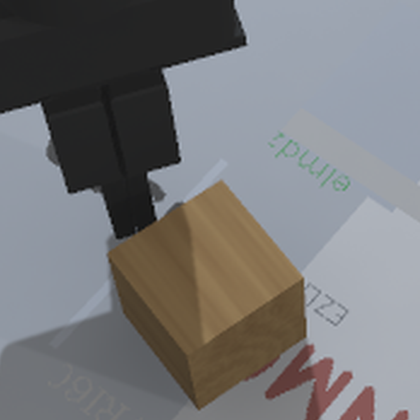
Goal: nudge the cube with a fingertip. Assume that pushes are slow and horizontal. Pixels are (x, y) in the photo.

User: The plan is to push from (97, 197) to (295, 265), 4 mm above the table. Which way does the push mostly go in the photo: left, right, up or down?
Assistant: right

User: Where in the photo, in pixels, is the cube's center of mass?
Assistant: (210, 296)

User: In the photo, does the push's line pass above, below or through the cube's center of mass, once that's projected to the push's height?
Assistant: Above it

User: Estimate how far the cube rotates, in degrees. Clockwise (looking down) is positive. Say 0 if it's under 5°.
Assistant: 48
